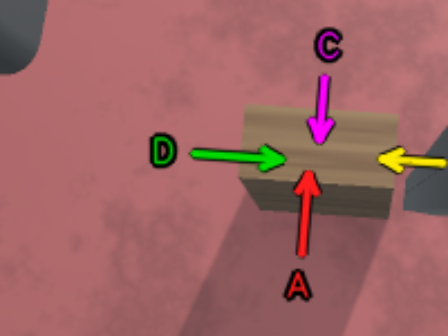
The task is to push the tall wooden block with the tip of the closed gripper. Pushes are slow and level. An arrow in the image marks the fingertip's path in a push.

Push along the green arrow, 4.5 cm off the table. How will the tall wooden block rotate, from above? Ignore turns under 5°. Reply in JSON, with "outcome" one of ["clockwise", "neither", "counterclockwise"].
{"outcome": "neither"}
